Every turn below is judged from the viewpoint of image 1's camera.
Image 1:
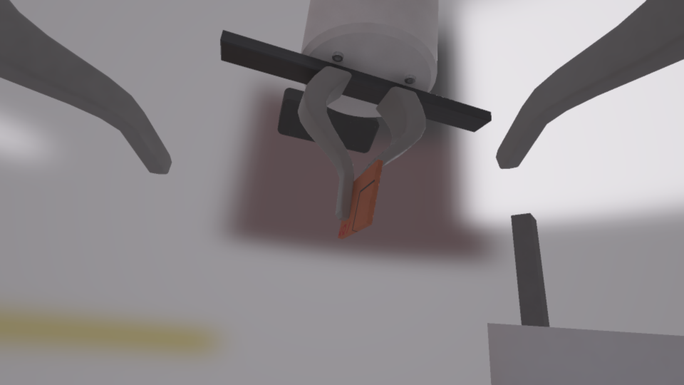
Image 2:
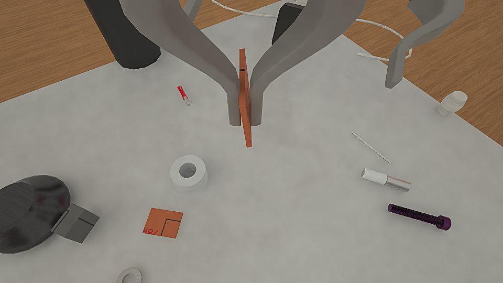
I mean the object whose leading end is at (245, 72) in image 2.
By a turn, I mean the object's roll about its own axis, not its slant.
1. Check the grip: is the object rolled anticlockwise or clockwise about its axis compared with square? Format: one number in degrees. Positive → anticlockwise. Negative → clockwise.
-6
